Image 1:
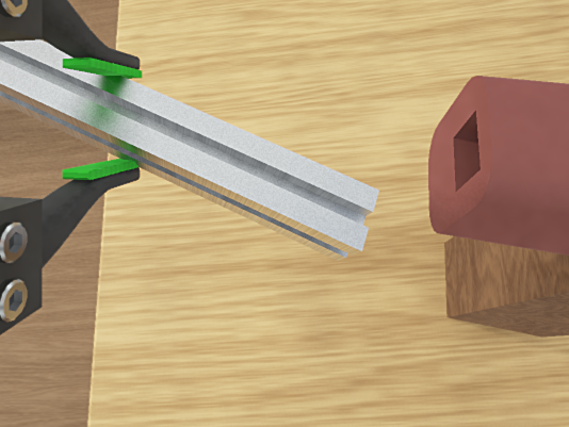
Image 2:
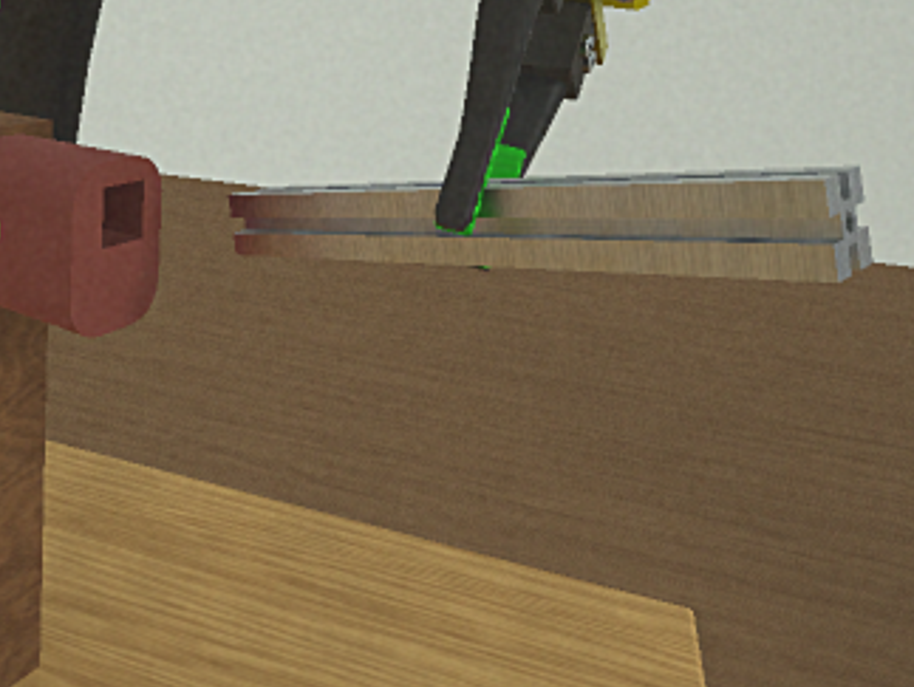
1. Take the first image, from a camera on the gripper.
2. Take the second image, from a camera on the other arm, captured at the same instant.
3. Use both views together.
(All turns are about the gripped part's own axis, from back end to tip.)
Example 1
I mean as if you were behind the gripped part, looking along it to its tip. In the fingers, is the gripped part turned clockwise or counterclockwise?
counterclockwise
